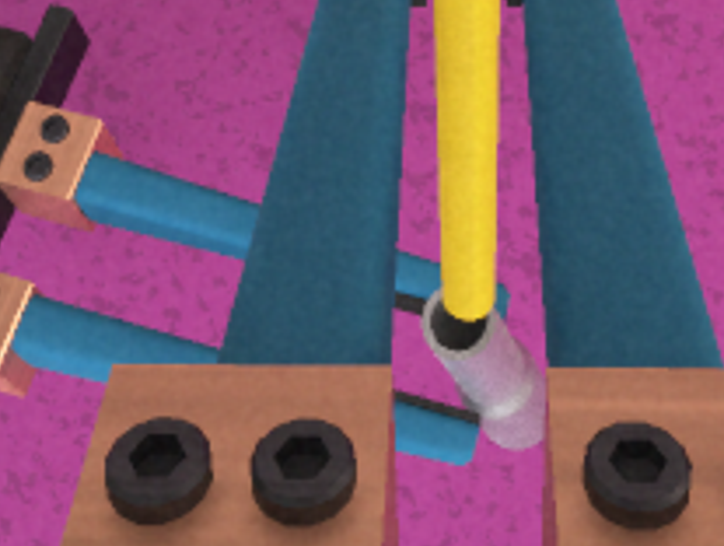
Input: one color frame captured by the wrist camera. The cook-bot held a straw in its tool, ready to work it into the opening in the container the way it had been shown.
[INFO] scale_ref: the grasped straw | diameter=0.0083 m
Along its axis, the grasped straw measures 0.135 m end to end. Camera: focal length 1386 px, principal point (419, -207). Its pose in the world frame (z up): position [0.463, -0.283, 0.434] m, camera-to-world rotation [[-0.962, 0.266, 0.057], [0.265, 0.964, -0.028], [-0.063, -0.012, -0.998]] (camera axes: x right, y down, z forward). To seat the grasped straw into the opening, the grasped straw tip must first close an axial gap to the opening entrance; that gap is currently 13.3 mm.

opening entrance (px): (458, 320)
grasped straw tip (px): (468, 295)
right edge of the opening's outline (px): (487, 319)
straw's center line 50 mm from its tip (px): (467, 92)
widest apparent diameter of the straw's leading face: 53 px
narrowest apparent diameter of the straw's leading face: 48 px
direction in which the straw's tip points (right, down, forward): [0.03, 0.77, 0.64]
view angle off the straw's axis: 30.6 degrees
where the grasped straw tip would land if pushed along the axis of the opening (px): (483, 319)
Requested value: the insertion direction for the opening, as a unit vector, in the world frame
[0.00, 0.59, -0.81]
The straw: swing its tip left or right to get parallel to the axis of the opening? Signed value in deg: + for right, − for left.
10.1
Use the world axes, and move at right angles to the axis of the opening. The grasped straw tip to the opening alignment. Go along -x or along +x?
+x
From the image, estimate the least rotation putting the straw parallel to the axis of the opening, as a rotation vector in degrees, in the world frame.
[-12, 10, 7]
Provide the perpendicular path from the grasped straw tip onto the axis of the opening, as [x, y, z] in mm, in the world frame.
[4.0, -0.6, -0.4]
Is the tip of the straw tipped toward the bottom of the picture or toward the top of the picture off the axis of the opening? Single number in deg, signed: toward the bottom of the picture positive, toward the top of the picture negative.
14.2
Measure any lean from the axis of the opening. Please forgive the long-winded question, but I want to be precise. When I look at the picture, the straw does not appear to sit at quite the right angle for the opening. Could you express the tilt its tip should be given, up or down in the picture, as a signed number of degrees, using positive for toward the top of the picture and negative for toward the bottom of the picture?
+14.2°
